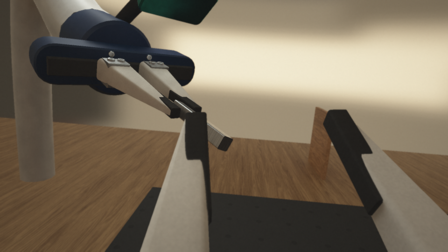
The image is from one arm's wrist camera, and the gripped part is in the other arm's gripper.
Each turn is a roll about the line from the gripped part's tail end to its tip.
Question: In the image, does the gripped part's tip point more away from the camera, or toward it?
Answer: toward
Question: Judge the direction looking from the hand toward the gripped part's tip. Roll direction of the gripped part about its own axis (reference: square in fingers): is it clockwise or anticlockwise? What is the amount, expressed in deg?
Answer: anticlockwise, 22 degrees
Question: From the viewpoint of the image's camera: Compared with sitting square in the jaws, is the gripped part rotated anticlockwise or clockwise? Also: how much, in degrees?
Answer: clockwise, 22 degrees
